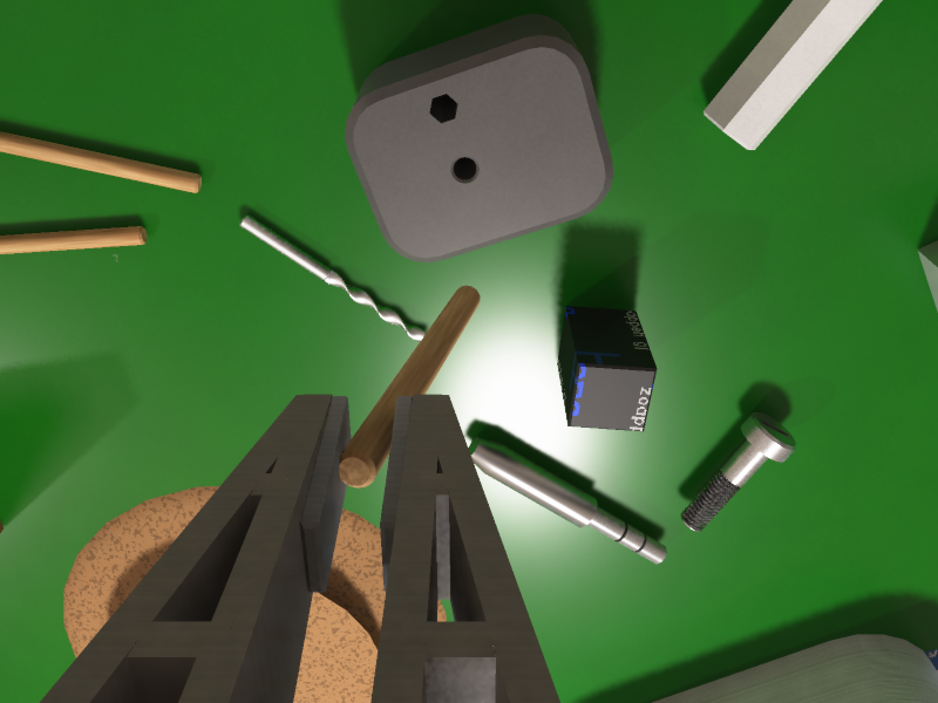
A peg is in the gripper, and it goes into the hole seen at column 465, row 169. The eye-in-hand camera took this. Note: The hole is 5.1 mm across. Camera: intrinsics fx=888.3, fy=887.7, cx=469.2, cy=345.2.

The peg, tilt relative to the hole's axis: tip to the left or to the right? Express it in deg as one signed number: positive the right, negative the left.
11
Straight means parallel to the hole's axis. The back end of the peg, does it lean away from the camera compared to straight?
No
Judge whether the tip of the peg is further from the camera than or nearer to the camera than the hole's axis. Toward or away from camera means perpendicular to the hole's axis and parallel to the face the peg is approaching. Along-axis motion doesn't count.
Further
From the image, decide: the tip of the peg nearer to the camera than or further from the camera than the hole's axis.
Further
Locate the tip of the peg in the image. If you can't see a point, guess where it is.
(467, 297)
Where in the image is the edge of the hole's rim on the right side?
(476, 169)
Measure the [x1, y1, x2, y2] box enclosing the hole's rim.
[453, 158, 476, 180]
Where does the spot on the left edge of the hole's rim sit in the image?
(453, 169)
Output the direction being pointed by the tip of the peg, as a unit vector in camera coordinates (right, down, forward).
[0.19, -0.35, 0.92]
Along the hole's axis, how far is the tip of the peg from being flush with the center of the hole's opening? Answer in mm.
43 mm
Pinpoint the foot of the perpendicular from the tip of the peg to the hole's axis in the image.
(463, 245)
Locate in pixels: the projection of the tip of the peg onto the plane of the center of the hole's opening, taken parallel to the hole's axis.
(468, 213)
